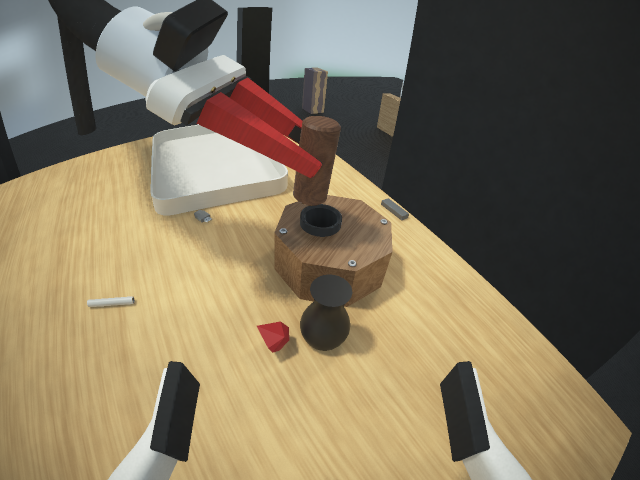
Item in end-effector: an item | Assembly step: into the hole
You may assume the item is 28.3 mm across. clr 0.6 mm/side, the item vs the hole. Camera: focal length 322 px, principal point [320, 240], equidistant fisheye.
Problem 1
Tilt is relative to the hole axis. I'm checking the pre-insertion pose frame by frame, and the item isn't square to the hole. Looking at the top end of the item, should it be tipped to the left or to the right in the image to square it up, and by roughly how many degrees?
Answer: To the left, about 4°
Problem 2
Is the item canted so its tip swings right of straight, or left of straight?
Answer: Left
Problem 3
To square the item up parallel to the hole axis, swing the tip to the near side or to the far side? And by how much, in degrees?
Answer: 1° to the near side
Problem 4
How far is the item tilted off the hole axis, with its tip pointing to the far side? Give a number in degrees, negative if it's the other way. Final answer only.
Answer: +1
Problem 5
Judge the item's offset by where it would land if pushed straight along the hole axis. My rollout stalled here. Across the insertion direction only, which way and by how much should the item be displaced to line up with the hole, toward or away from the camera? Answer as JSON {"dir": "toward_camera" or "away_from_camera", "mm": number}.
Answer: {"dir": "away_from_camera", "mm": 6.8}
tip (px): [309, 197]
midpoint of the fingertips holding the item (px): [321, 160]
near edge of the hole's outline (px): [320, 225]
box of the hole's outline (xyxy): [304, 206, 337, 225]
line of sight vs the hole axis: 54°
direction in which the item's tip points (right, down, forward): [-0.15, 0.74, 0.65]
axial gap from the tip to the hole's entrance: 22.7 mm
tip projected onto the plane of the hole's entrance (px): [307, 218]
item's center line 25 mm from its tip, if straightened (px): [311, 170]
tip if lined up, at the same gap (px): [323, 194]
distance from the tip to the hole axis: 13.3 mm
